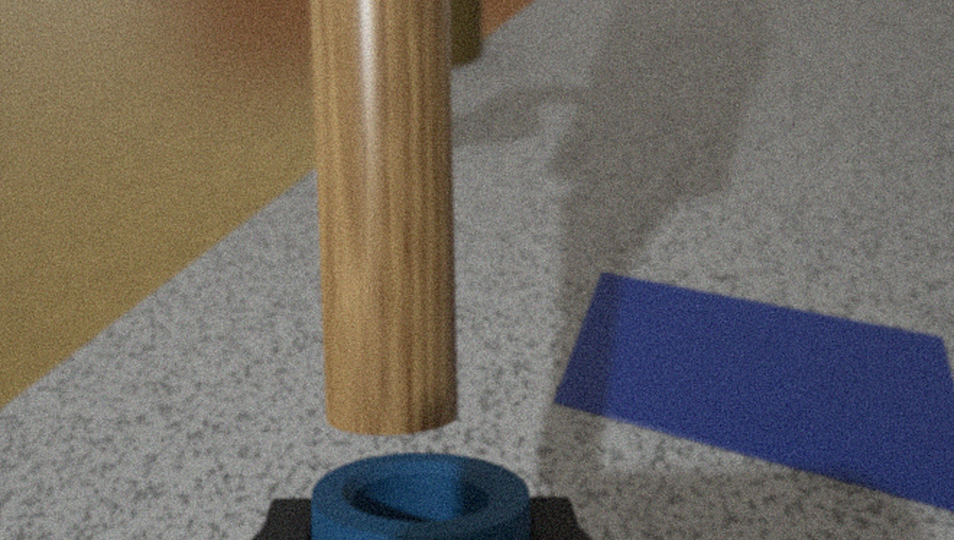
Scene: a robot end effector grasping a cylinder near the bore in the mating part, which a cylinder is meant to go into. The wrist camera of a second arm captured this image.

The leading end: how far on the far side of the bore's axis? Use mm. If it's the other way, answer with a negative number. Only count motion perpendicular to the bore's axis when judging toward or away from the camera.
1.2

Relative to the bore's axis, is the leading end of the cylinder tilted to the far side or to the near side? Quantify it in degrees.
0°

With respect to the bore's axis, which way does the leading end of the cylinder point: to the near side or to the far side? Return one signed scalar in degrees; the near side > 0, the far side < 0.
0

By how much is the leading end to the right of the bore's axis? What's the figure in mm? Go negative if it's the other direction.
-3.6

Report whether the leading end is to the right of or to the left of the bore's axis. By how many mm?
3.6 mm left

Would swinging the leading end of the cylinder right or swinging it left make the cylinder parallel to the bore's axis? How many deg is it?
1° left

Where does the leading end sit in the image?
x=392, y=415

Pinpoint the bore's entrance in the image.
x=420, y=487

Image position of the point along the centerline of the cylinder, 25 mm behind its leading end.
x=386, y=223

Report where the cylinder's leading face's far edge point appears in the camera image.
x=393, y=398

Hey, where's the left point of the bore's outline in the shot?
x=352, y=488

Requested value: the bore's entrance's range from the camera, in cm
8.9 cm

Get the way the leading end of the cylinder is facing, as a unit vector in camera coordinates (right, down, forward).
[0.03, 1.00, 0.07]

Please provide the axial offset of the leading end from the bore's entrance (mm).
9.4

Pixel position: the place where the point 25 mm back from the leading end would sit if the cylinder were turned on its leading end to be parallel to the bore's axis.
x=390, y=223
